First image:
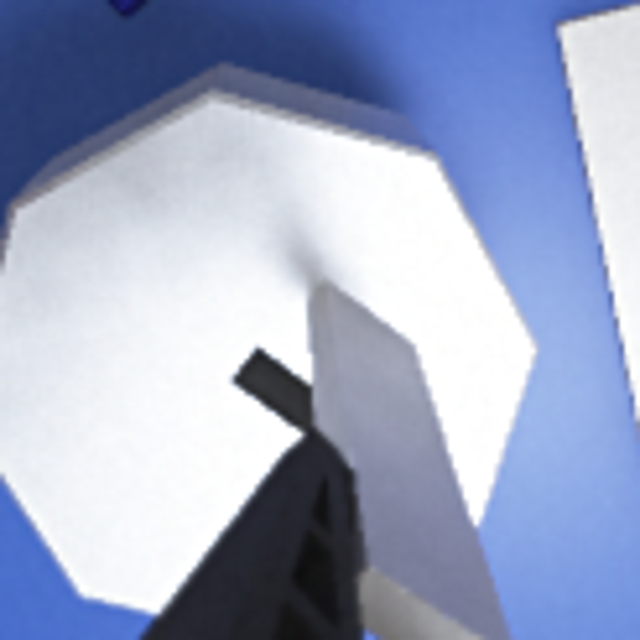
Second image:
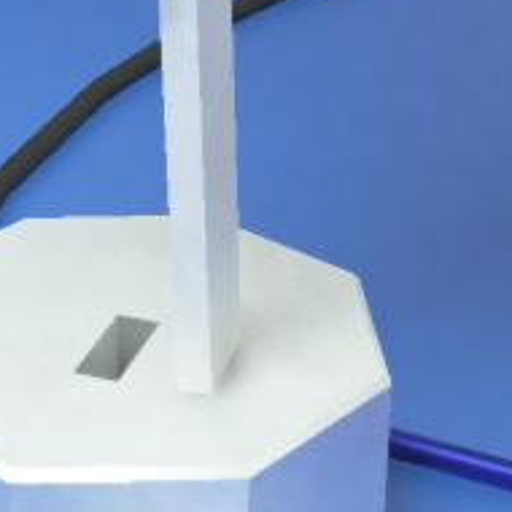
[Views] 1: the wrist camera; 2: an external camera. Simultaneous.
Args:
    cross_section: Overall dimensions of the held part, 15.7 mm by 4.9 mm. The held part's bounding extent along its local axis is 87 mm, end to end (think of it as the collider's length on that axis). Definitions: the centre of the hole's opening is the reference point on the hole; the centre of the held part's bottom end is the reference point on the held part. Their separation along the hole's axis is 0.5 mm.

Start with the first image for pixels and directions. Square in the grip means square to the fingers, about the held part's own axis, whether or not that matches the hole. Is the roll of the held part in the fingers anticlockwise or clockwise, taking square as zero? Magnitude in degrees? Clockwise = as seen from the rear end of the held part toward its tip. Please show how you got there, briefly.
Across its tip, its midline runs from (350, 337) to (371, 309)
Square in the fingers, that would run from (346, 334) to (374, 312)
So it's rolled about 14° anticlockwise
=> Anticlockwise, 14°
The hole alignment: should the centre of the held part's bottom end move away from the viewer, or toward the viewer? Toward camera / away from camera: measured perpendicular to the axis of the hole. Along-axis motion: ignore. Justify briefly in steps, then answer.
The first image: tip at (360, 323), hole at (293, 399)
The second image: tip at (210, 364), hole at (117, 347)
Let g be the gap along the axis, d the offset away from the first image's camera, and s the offset to the right in the first image
s ≈ 10.6 mm
In the first image it looks -10.0 mm out along the axis: 0.3 g + 0.95 d - 0.08 s = -10.0
In the second image it looks -2.6 mm out along the axis: 0.86 g - 0.21 d - 0.47 s = -2.6
Solving: g = 0.4 mm, d = -9.8 mm
=> Away
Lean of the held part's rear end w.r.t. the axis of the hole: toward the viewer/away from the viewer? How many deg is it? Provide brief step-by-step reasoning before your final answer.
If it were straight, the held part would be seen about 15° from end-on
It's seen about 18° from end-on
Its rear end leans 18 - 15 = 3° away from the viewer, so its tip points toward the viewer
=> Away, 3°
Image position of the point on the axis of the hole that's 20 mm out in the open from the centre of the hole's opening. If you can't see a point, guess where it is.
(295, 447)
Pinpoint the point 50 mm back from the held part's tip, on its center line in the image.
(390, 463)
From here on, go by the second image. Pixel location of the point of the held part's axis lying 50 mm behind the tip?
(197, 38)
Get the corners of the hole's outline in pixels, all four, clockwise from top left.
(117, 314), (160, 322), (117, 382), (72, 372)
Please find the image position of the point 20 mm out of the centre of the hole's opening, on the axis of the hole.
(115, 224)
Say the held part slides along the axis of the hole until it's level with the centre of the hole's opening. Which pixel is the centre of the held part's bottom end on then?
(210, 367)
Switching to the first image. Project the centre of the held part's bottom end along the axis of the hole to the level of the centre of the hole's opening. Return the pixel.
(360, 322)
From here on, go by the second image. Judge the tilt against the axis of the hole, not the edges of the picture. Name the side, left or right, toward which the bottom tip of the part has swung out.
right
